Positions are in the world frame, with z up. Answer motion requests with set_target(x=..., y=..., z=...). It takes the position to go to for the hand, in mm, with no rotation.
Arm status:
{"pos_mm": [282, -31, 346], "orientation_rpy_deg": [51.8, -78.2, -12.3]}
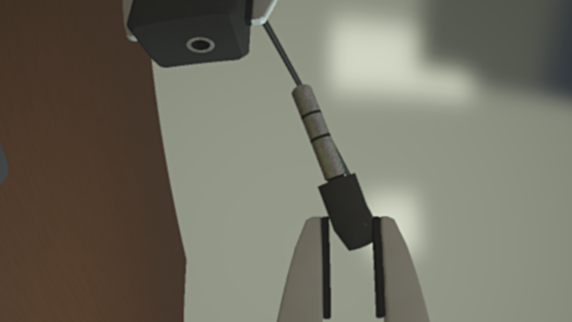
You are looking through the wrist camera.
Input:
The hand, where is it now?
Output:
[282, -31, 346]
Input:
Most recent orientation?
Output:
[51.8, -78.2, -12.3]
